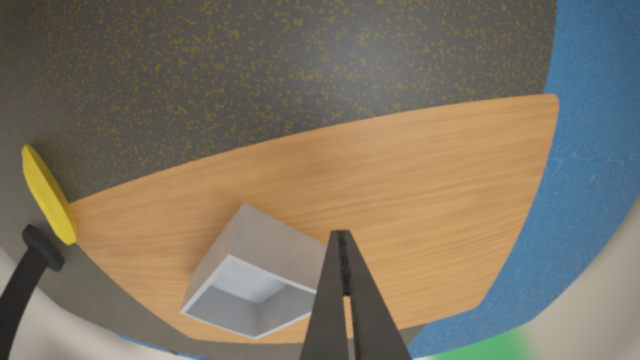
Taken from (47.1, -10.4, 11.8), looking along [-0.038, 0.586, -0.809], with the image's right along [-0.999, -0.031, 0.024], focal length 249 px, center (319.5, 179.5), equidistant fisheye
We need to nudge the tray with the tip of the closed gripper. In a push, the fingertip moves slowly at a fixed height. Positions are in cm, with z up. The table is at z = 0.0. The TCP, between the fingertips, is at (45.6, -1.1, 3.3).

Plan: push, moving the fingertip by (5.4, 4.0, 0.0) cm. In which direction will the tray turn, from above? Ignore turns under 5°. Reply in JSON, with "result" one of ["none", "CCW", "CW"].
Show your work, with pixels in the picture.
The push goes from (339, 232) to (247, 272).
In the picture, it goes mostly left.
The center of mass is at (250, 282). Projected to the push's height, it's at (247, 301).
The push's line passes above the center of mass.
Pushing left, above the center of mass, turns it counterclockwise.
Answer: {"result": "CCW"}

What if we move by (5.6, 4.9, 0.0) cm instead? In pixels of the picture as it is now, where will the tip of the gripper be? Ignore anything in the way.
(248, 279)

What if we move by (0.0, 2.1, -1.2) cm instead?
(335, 240)

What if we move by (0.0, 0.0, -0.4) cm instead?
(339, 226)

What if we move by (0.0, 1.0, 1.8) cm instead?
(341, 272)
